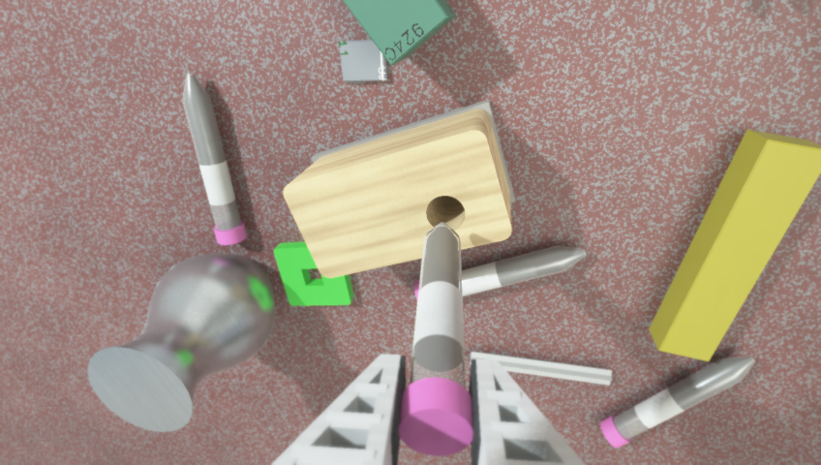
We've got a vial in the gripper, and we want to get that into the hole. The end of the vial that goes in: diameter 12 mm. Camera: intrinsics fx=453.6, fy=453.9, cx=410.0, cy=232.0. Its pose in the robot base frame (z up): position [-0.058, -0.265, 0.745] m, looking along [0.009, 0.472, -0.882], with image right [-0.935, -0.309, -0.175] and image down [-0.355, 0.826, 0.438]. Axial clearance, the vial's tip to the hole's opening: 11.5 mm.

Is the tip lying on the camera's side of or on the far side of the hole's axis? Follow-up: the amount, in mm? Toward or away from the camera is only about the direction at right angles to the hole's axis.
Camera's side, 0.6 mm
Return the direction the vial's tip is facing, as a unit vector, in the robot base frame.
[0.12, -0.04, -0.99]
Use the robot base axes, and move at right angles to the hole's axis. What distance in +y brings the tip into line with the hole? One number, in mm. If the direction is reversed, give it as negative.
0.6
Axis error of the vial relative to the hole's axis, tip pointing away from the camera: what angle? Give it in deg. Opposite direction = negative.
-3
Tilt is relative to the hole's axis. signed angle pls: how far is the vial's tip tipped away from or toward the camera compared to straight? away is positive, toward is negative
-3°
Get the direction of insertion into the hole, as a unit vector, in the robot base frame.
[0.00, 0.00, -1.00]
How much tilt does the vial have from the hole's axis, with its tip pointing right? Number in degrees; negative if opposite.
-6
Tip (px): (442, 226)
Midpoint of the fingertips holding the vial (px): (437, 372)
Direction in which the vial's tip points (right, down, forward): [0.08, -0.51, 0.86]
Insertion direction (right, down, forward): [0.17, -0.44, 0.88]
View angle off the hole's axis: 25°
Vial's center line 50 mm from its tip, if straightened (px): (420, 311)
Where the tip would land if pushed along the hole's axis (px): (446, 212)
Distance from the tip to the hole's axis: 0.6 mm
